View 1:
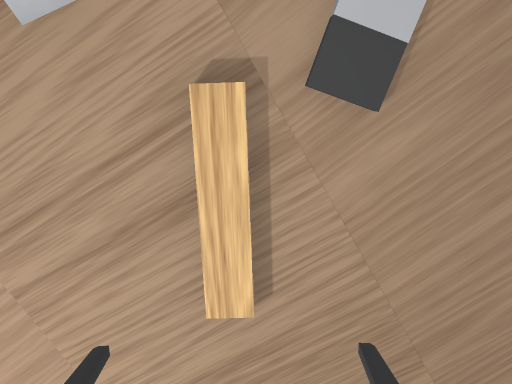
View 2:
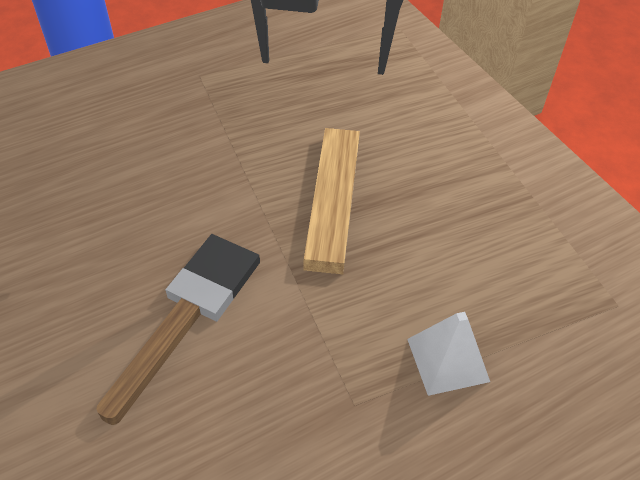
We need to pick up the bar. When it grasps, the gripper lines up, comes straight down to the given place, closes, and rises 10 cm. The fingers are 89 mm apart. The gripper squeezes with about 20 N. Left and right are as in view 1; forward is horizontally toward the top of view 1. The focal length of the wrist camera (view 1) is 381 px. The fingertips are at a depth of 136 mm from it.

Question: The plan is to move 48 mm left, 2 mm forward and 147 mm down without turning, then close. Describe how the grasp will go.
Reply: A finger hits the bar on the way in.
